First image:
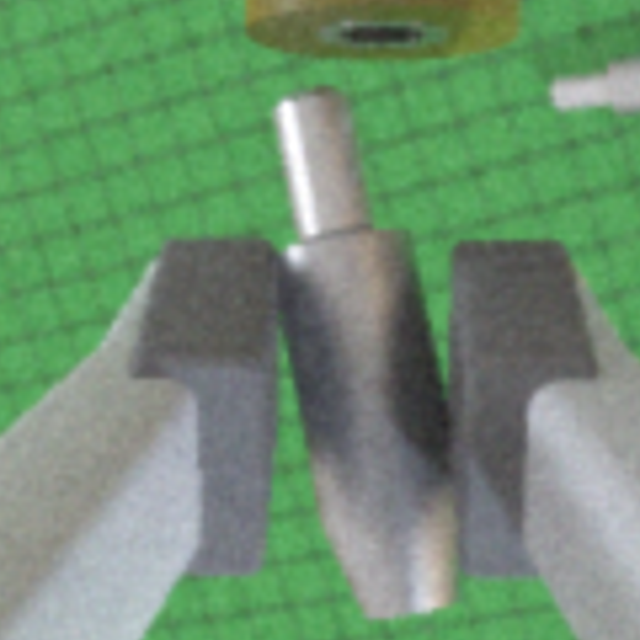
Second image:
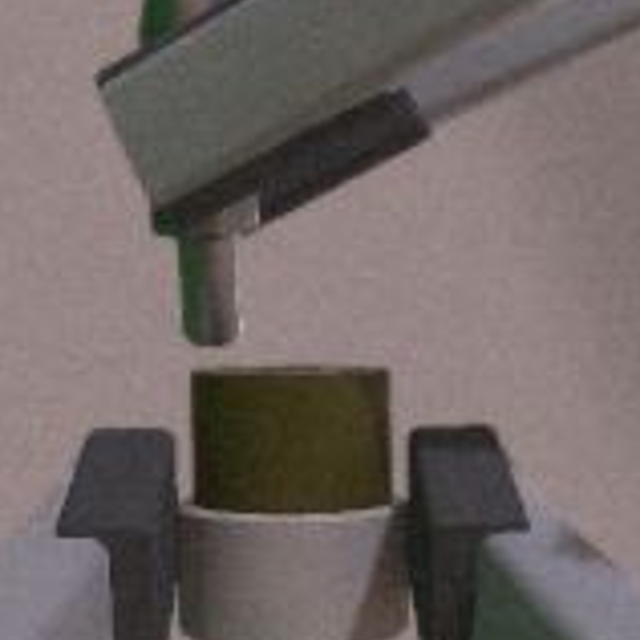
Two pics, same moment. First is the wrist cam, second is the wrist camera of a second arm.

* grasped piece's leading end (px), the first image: (309, 92)
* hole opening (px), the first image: (382, 34)
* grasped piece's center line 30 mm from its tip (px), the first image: (394, 512)
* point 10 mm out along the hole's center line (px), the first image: (381, 183)
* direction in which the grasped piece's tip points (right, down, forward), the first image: [-0.19, -0.95, 0.25]
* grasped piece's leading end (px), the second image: (212, 342)
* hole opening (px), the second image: (291, 370)
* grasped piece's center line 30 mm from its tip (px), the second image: (192, 26)
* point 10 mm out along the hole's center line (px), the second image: (289, 260)
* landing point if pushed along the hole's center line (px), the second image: (212, 367)
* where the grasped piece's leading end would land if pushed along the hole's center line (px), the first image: (309, 59)

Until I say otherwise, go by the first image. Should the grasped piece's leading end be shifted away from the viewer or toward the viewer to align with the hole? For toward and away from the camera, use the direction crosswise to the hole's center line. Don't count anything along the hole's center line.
toward

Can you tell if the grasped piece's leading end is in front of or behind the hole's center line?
behind

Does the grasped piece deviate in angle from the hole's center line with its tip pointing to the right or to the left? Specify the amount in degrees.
left, 12°

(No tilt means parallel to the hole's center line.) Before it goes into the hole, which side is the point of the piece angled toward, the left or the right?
It's angled toward the left.

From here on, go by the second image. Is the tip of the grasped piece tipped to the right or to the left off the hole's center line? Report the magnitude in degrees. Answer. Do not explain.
right, 3°

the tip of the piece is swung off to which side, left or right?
right
